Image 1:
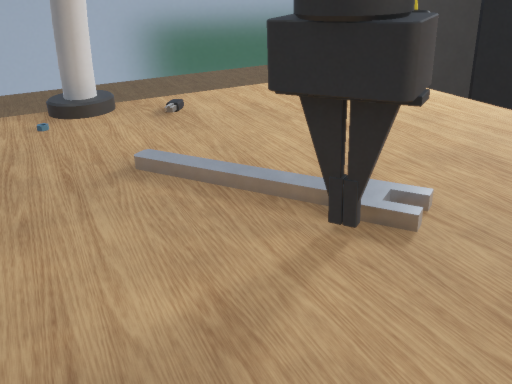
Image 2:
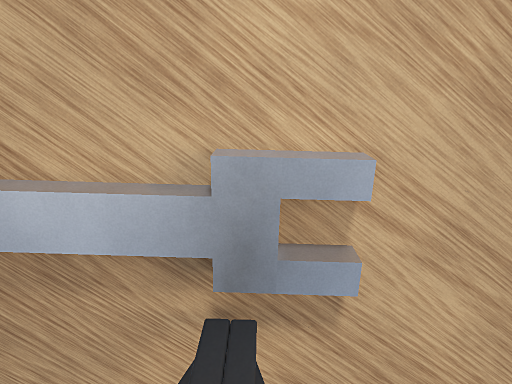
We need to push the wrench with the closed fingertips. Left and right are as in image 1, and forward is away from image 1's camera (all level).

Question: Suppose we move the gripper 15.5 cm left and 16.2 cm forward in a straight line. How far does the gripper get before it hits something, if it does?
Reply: About 10.0 cm
